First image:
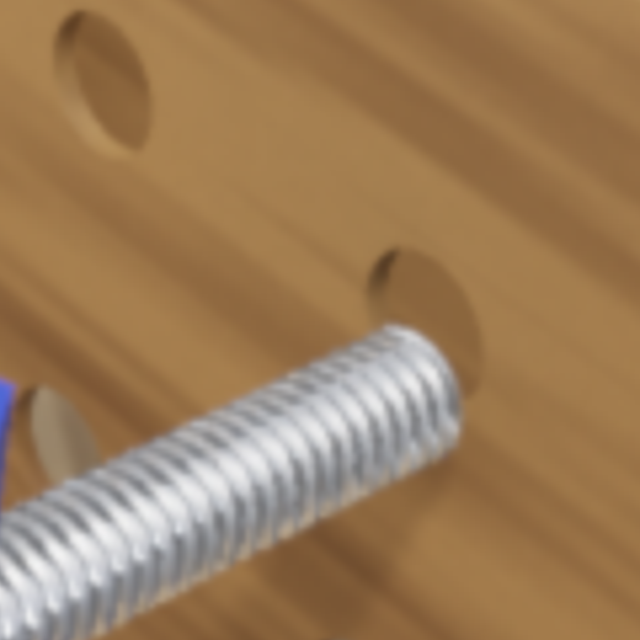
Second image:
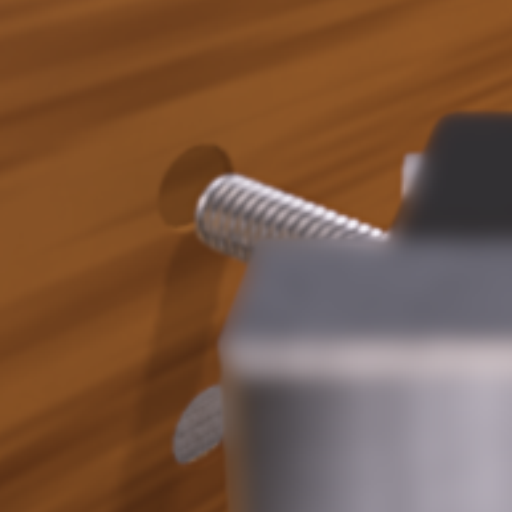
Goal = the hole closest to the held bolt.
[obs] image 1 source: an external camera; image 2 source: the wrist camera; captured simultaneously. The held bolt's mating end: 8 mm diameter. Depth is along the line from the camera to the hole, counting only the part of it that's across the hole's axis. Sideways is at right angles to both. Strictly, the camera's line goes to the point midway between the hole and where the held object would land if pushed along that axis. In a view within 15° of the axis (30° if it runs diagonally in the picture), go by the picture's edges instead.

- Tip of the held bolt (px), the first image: [415, 390]
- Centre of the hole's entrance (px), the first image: [424, 328]
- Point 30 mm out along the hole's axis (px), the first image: [6, 516]
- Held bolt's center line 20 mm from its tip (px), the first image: [155, 521]
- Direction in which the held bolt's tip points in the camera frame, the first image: [0.73, -0.25, 0.64]
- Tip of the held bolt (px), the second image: [222, 209]
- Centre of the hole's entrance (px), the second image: [196, 188]
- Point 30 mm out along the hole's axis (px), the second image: [400, 288]
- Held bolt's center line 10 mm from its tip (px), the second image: [287, 237]
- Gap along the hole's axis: 0.0018 m
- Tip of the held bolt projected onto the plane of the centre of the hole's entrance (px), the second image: [211, 204]
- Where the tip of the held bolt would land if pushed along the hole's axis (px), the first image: [439, 380]
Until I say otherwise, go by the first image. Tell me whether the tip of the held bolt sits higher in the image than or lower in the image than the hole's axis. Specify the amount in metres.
0.0030 m lower
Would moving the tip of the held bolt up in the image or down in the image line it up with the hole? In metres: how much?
0.0030 m up
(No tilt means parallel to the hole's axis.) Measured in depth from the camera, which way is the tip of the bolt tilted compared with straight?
Away from the camera
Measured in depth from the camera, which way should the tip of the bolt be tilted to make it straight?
Toward the camera
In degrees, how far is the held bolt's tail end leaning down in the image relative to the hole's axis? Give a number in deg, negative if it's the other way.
1
